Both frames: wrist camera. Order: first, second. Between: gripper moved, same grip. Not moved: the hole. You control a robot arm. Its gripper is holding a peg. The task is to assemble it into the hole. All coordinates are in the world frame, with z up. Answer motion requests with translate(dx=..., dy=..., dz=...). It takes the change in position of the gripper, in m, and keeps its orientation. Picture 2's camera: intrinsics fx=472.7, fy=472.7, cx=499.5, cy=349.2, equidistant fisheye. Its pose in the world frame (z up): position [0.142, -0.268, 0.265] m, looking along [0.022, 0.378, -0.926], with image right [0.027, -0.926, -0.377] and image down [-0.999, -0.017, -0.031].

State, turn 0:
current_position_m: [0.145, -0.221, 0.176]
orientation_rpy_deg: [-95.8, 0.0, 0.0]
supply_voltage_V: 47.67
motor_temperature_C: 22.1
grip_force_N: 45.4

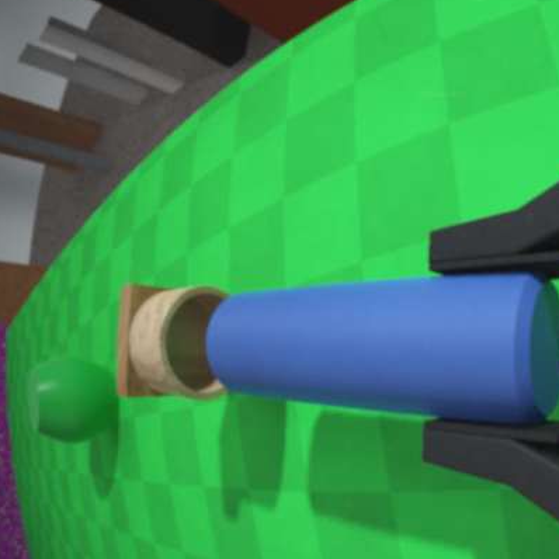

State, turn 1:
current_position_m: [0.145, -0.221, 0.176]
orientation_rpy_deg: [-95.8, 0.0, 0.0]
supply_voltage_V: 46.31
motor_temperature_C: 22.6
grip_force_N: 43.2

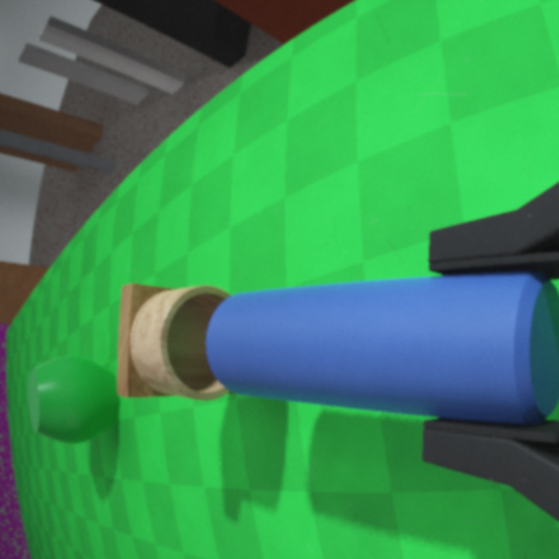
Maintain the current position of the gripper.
translate(dx=0.000, dy=0.000, dz=0.000)
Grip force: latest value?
43.2 N
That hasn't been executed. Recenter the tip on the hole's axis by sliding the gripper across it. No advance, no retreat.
translate(dx=0.000, dy=0.000, dz=0.000)
